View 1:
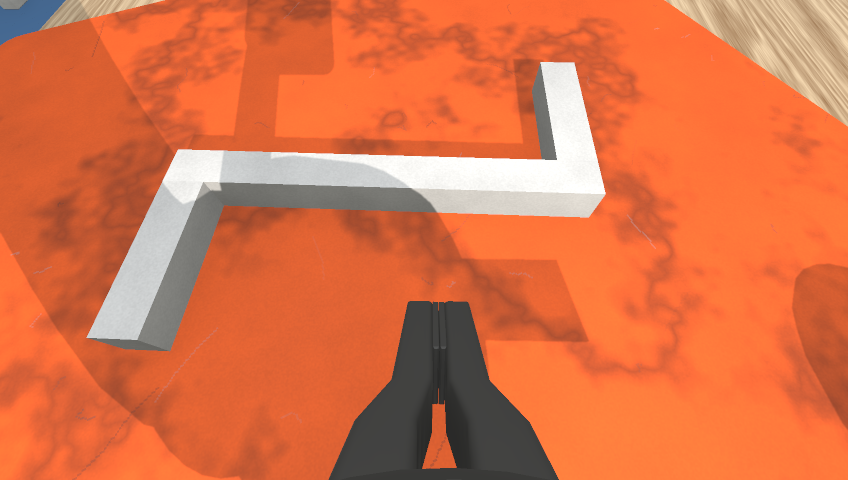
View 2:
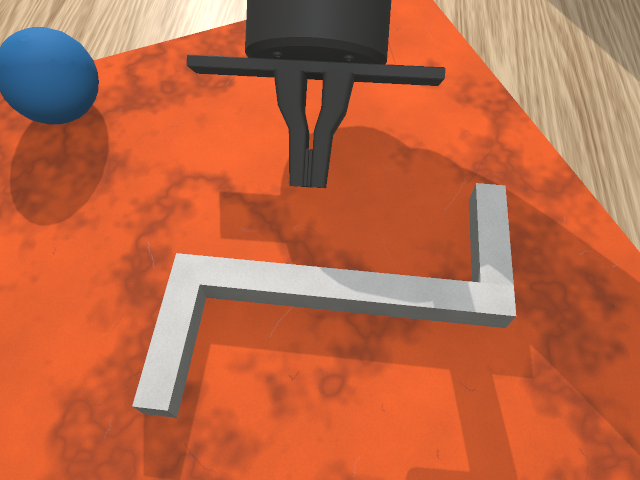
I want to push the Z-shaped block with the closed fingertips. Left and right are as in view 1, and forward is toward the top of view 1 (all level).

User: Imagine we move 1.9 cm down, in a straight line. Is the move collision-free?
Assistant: No

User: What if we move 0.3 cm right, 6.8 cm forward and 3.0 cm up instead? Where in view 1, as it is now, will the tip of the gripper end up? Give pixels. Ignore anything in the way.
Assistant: [444, 89]

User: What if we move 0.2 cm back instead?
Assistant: [437, 335]
